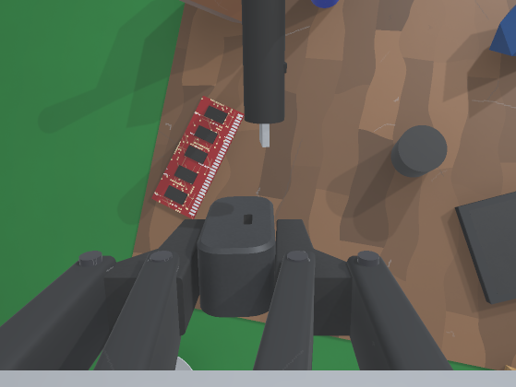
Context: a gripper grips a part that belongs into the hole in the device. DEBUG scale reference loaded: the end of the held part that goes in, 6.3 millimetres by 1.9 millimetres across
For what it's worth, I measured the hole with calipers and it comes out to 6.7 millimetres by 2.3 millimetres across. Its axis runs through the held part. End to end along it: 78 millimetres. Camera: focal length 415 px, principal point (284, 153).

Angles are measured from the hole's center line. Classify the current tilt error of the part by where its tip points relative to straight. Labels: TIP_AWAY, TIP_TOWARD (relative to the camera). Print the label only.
TIP_AWAY

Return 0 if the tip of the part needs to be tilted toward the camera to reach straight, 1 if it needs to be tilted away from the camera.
0

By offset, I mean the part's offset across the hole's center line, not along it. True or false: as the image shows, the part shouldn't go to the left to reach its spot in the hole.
False

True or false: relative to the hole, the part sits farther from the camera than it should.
True

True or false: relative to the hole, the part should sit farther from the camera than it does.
False

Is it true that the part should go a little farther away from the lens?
No
